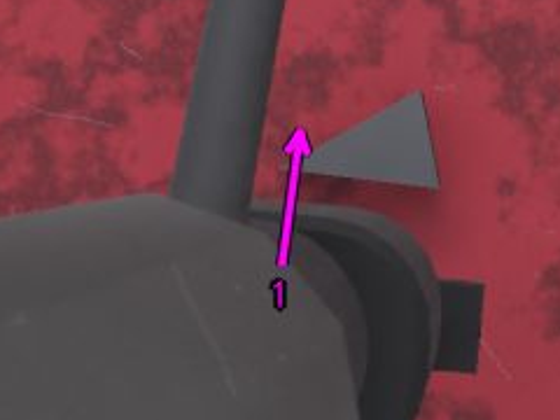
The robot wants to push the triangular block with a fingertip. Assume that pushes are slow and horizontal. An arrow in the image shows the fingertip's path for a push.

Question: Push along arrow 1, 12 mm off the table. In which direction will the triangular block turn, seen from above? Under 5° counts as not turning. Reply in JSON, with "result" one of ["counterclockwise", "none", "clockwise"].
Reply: {"result": "clockwise"}
